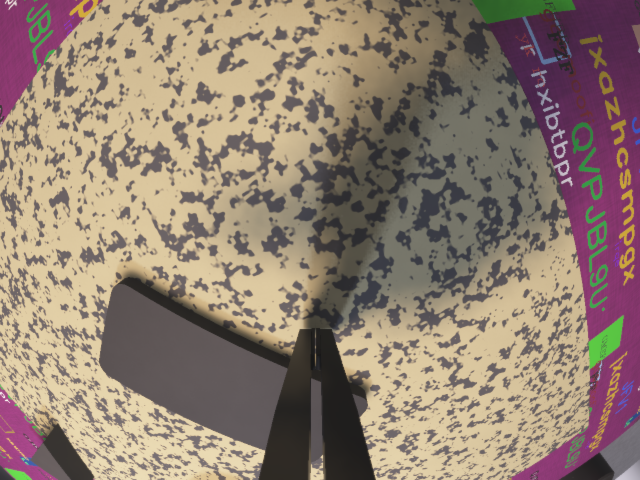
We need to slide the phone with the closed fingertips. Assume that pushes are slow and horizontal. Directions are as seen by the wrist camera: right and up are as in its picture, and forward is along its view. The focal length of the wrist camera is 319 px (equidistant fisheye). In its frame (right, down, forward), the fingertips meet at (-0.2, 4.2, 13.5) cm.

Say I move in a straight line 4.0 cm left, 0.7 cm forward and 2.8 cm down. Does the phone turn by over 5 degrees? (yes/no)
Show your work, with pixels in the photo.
The push goes from (315, 335) to (235, 380).
In the photo, it goes mostly left.
The center of mass is at (223, 388).
The push's line passes through the center of mass.
Pushing left, through the center of mass, slides it with almost no turn.
Answer: no
